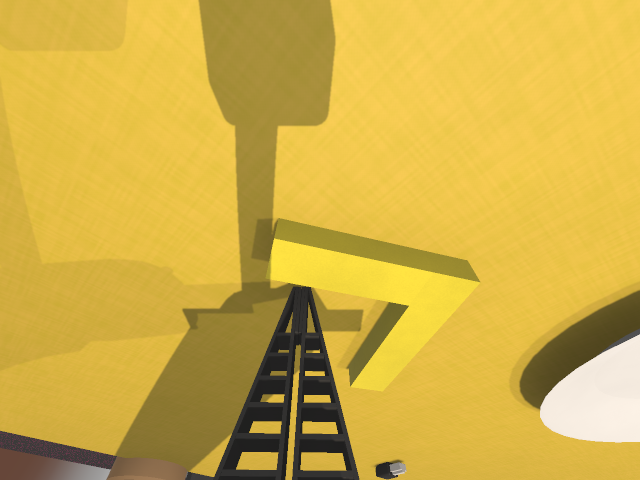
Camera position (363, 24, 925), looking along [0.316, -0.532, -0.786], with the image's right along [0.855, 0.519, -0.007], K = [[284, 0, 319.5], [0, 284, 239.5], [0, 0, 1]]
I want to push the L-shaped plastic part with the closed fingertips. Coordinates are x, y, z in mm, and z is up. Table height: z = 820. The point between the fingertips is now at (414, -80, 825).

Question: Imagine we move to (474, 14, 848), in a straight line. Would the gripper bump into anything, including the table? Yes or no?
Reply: Yes

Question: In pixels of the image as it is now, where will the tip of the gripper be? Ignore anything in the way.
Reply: (574, 251)

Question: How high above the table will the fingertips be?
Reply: 28 mm
